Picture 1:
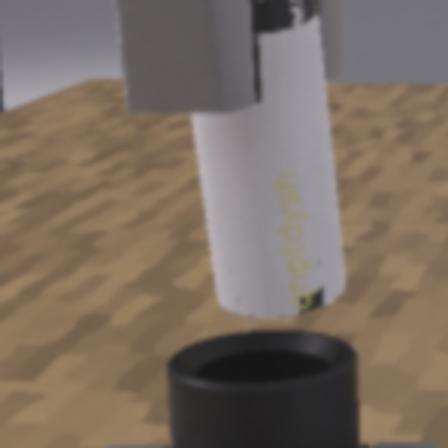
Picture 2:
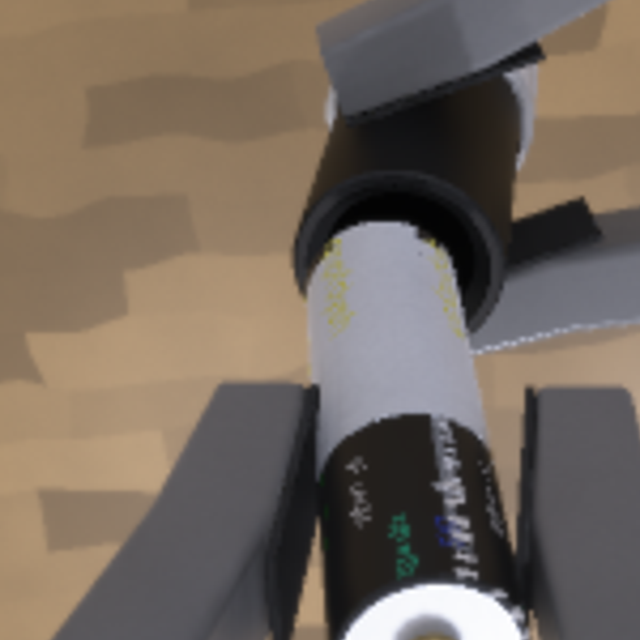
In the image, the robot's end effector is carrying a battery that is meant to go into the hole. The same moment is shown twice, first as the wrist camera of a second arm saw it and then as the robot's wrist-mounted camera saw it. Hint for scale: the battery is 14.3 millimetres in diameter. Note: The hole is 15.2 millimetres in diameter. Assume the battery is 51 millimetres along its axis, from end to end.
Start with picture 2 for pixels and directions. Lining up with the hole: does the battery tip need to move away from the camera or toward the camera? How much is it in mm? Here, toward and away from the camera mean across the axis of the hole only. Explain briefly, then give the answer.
Picture 2: tip at (380, 284), hole at (398, 267)
Picture 1: tip at (282, 291), hole at (262, 355)
Let g be the gap along the axis, d the offset away from picture 2's camera, and s the offset to the right in picture 2
s ≈ -1.3 mm
In picture 2 it looks 2.0 mm out along the axis: 0.52 g + 0.85 d + 0.01 s = 2.0
In picture 1 it looks 6.9 mm out along the axis: 0.95 g + 0.17 d - 0.24 s = 6.9
Solving: g = 7.3 mm, d = -2.1 mm
Answer: away, 2.1 mm
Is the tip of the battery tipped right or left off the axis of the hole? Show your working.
Tip at (380, 284)
30 mm back along its center line: (406, 480)
If it were straight, that would be at (335, 482)
The difference has a component of 69.3 px right
At about 12.49 px/mm, that's 69.3 / 12.49 = 5.5 mm
Its back end leans asin(5.5 / 30) = 11° that way, so its tip points left
Answer: left
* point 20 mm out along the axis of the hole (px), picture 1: (254, 179)
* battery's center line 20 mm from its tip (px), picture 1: (261, 120)
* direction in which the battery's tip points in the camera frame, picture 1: [0.09, 0.94, 0.33]
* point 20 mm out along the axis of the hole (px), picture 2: (373, 382)
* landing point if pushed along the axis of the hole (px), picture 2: (389, 246)
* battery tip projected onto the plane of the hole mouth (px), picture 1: (284, 354)
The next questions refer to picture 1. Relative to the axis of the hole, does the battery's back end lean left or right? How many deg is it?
left, 4°
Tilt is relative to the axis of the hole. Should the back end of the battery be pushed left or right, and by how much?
Right, 4°
